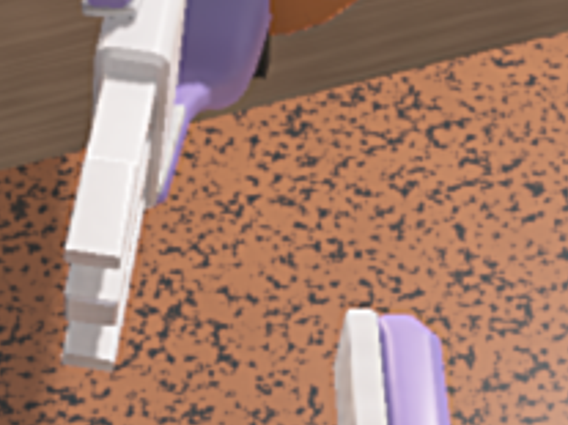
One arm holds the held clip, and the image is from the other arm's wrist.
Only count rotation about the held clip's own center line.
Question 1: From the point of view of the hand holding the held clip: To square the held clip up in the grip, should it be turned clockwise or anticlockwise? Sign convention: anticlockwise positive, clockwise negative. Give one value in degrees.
-9.6
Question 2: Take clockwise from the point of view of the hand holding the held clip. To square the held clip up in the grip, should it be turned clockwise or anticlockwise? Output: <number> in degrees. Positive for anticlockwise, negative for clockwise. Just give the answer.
-9.6
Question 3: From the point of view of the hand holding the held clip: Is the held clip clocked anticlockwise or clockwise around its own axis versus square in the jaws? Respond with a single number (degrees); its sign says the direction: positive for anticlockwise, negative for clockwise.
9.6
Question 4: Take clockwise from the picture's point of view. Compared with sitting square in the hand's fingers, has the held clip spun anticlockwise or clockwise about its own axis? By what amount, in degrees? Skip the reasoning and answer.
clockwise, 9.6°
